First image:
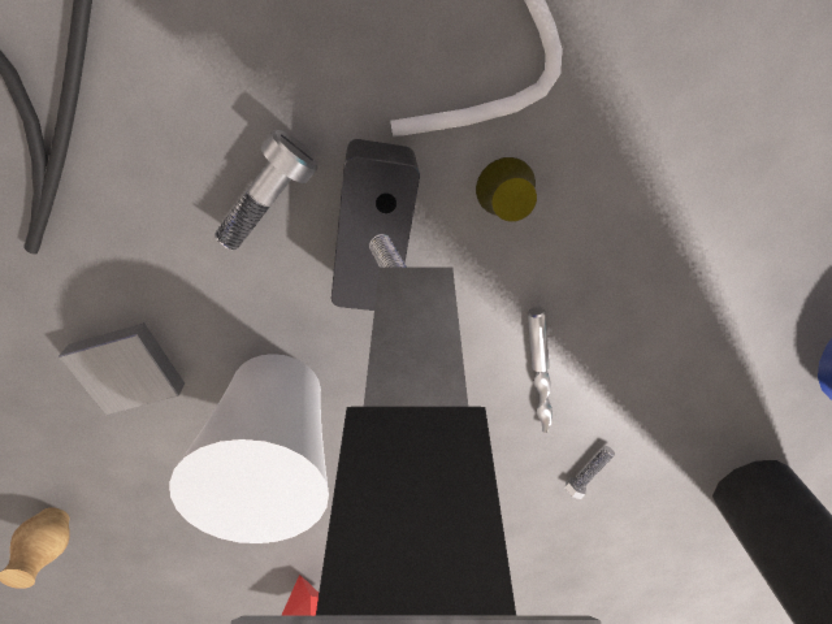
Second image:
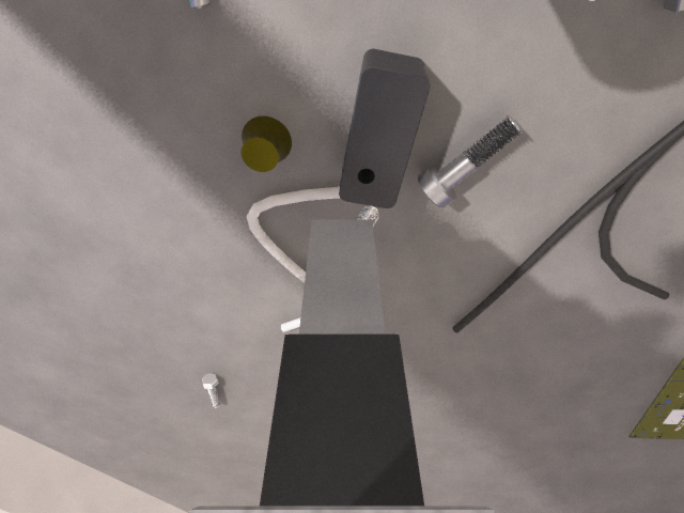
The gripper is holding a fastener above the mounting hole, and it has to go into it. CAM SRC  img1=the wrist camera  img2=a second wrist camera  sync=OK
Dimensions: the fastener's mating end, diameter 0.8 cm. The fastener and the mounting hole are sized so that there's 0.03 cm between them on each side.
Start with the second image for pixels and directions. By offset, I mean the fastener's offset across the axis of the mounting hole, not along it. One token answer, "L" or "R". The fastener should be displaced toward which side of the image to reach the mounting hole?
L

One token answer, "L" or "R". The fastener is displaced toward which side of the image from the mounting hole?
R

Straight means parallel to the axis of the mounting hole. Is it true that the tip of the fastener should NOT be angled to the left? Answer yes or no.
no

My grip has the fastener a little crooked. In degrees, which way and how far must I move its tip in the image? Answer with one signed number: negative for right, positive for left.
16°

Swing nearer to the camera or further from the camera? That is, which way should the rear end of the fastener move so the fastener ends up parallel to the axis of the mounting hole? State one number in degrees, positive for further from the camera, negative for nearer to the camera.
9

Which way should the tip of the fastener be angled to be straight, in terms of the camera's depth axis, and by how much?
Toward the camera, 9°

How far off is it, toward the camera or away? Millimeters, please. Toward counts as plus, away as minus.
+1.7 mm

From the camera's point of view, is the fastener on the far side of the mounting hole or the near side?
The near side

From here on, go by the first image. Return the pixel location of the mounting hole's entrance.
[386, 203]

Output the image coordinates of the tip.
[380, 243]

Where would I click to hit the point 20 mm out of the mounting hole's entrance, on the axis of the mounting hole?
[387, 221]

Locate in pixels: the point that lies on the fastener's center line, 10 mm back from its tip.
[388, 259]

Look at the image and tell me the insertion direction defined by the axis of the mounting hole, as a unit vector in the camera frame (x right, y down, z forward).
[-0.07, -0.52, 0.85]

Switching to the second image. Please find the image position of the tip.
[370, 213]

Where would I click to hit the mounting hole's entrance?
[366, 176]

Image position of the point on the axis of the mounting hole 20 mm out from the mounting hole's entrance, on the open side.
[365, 197]

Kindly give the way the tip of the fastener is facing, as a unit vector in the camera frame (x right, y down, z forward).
[0.34, -0.47, 0.81]

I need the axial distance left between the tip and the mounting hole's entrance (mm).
35.6 mm

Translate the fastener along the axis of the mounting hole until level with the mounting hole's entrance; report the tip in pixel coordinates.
[372, 173]

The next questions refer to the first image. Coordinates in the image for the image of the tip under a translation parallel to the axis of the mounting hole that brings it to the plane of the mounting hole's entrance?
[379, 207]

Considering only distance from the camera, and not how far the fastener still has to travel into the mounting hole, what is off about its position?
It is too far from the camera

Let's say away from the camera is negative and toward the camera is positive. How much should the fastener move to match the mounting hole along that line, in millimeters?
+1.7 mm
